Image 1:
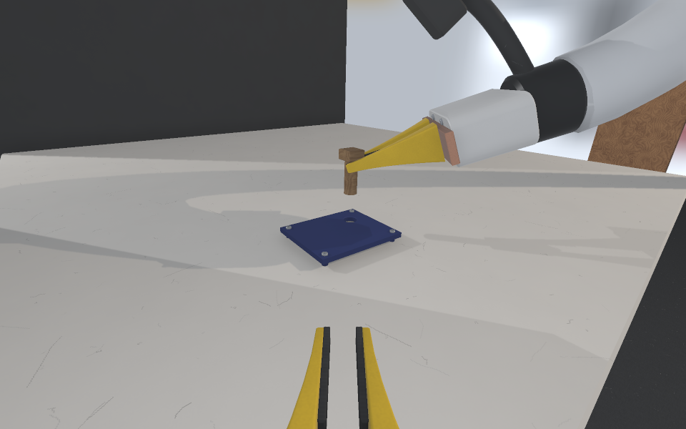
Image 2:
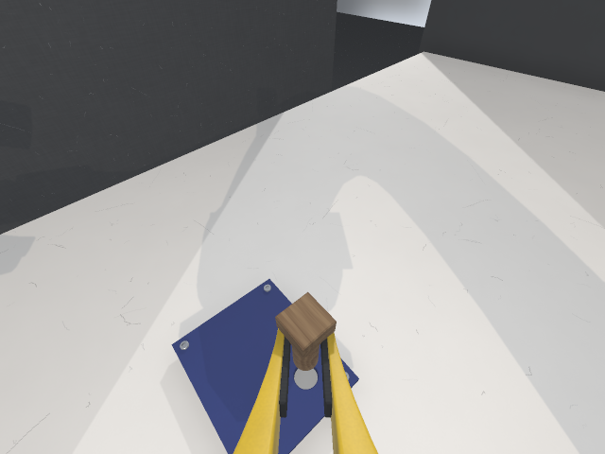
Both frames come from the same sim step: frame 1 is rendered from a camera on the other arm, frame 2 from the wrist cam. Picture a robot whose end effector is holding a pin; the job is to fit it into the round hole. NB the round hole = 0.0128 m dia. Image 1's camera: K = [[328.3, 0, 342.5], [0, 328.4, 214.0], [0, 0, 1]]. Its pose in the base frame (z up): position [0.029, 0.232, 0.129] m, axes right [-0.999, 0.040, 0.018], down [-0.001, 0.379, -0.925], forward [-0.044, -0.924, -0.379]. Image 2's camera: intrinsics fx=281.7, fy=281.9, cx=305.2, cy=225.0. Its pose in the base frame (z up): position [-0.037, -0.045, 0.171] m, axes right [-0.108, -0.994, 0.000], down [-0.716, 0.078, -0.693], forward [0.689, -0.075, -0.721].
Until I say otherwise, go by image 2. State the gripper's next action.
It's lined up and straight, so guide it straight in.
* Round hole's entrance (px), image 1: (350, 219)
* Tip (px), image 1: (350, 193)
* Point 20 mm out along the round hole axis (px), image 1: (350, 199)
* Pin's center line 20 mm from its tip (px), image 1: (351, 171)
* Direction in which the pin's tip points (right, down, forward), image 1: [-0.02, 0.93, 0.38]
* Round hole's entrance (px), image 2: (305, 375)
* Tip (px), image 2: (305, 357)
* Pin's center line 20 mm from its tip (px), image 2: (305, 340)
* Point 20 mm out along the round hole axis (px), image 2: (305, 362)
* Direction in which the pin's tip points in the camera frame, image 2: [0.00, 0.69, 0.72]
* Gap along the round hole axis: 2.60 cm
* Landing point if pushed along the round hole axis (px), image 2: (305, 374)
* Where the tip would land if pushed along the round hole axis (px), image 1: (349, 219)
